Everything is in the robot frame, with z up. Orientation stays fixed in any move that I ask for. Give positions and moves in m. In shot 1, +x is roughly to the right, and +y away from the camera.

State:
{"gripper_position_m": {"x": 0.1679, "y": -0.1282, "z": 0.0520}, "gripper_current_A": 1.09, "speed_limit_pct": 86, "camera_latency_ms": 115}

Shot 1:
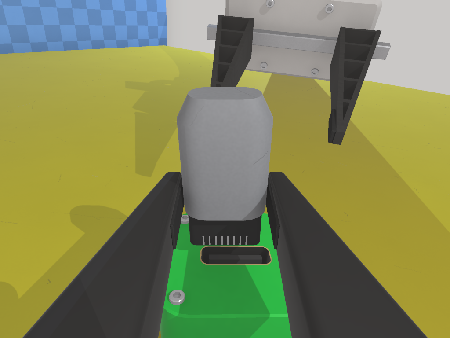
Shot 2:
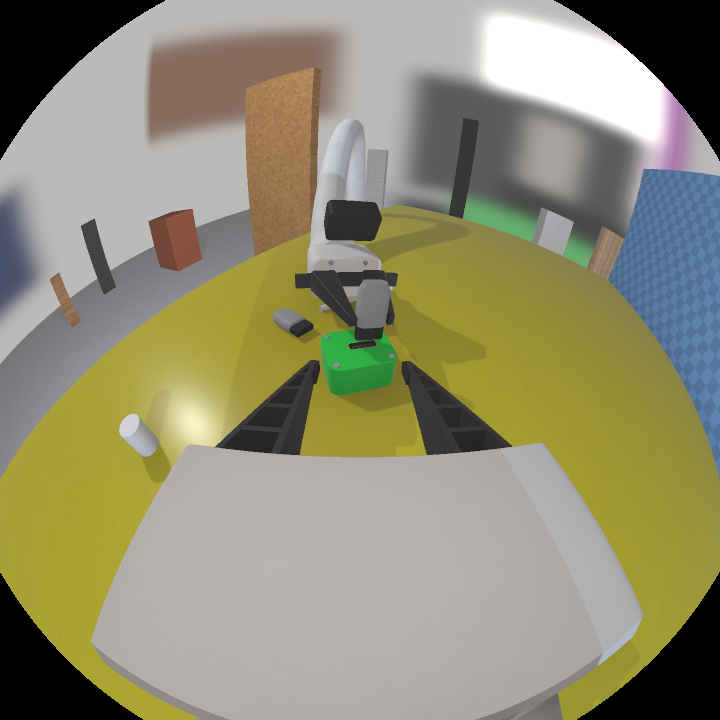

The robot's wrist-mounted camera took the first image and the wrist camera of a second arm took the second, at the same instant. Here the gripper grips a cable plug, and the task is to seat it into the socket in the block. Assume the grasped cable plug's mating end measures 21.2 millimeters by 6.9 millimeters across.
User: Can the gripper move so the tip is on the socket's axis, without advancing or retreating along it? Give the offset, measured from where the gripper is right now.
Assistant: {"x": 0.0038, "y": -0.0002, "z": 0.0000}
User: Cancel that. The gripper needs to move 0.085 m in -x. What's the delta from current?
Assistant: {"x": -0.0850, "y": 0.0000, "z": 0.0000}
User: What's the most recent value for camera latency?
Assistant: 115 ms
